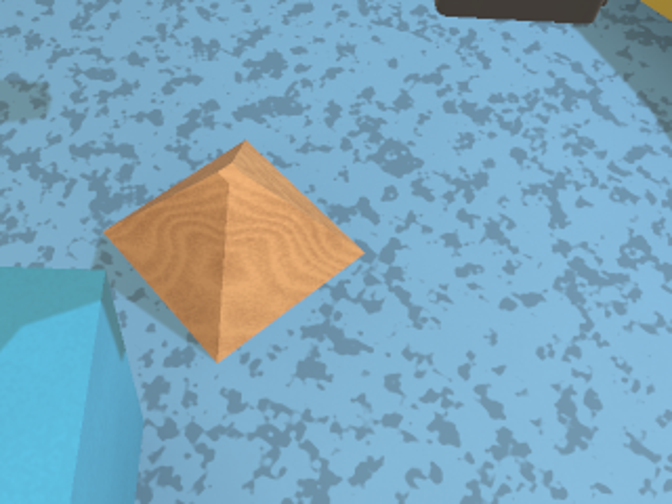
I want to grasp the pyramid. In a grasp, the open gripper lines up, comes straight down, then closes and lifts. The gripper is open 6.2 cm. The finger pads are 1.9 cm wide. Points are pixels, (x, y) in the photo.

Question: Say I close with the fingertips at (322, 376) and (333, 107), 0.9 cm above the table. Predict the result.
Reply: It slips out of the fingers as they lift.
